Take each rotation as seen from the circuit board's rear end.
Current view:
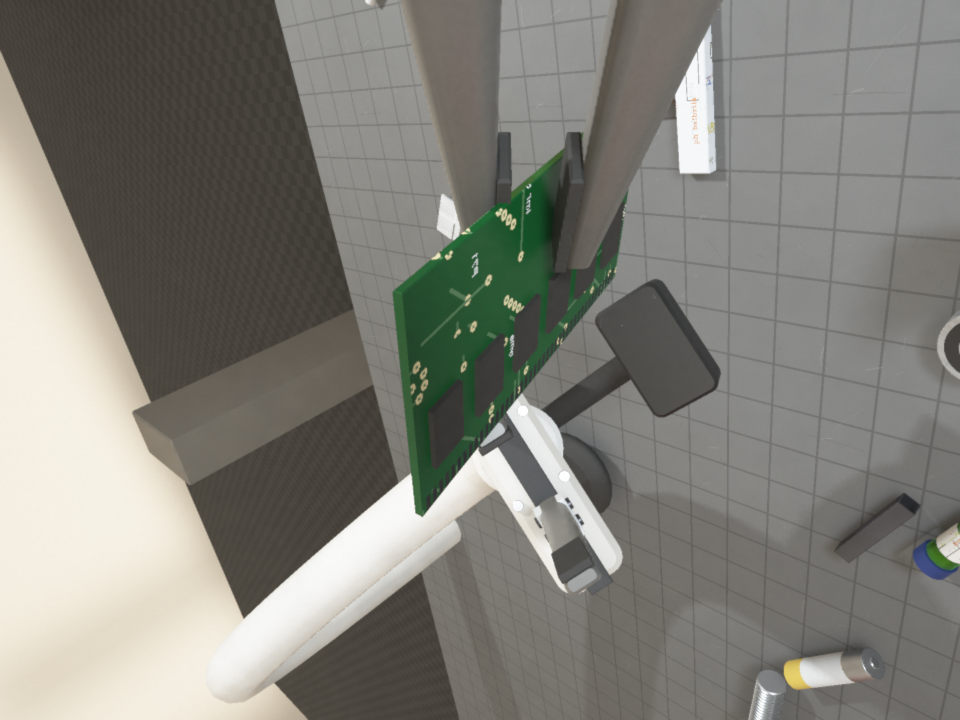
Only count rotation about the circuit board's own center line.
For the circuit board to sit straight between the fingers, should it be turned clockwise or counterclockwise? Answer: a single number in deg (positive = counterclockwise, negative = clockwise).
31
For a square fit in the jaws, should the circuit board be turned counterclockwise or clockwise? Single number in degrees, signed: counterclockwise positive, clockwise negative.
31
